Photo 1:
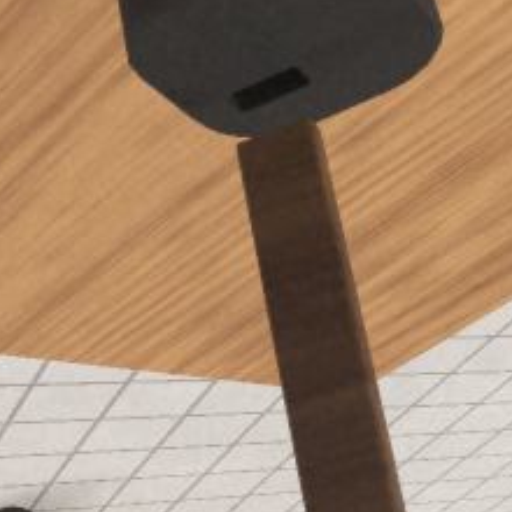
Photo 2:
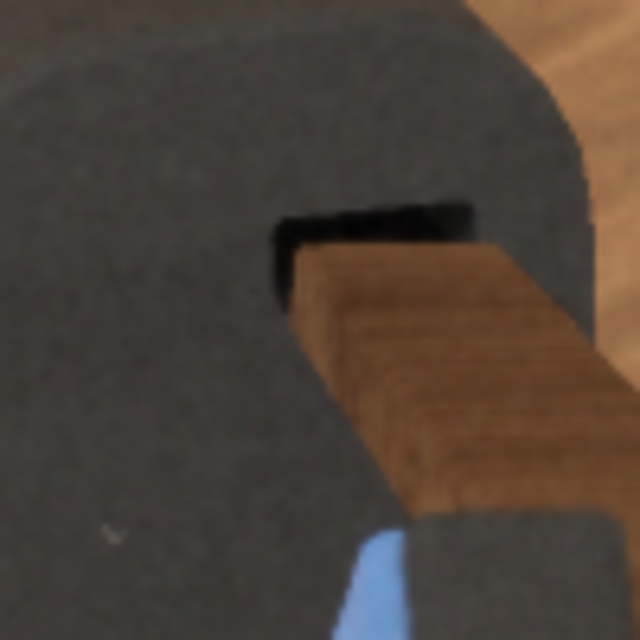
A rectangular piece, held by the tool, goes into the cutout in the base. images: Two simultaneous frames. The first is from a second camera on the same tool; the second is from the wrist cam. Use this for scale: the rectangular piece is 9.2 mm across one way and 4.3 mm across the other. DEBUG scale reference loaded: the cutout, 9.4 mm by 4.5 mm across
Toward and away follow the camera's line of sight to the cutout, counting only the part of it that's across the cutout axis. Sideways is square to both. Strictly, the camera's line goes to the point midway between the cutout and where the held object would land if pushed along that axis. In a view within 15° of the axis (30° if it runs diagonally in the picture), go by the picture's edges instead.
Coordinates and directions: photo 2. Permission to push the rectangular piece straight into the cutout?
Not yet. Turn the rectangular piece 5° counterclockwise, as seen from its tail end. Then push it straight in.
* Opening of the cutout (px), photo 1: [268, 90]
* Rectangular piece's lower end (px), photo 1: [278, 138]
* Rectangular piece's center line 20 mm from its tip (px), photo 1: [312, 301]
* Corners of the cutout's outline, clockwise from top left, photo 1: [222, 98], [295, 65], [312, 82], [241, 114]
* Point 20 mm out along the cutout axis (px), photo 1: [301, 243]
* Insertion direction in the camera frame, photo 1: [-0.22, -0.85, 0.48]
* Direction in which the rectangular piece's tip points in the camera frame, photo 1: [-0.21, -0.87, 0.45]
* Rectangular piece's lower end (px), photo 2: [397, 292]
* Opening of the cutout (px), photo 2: [375, 258]
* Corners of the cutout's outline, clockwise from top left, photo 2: [269, 219], [476, 198], [480, 296], [274, 316]
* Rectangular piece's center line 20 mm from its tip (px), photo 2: [485, 402]
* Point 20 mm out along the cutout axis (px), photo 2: [445, 373]
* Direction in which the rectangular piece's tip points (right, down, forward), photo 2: [-0.01, -0.34, 0.94]
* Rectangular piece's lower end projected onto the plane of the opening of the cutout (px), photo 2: [375, 257]
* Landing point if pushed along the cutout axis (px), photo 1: [267, 90]

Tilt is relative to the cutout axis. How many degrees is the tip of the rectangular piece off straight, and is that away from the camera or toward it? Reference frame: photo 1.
2°, toward the camera

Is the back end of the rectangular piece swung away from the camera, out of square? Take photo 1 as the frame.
Yes
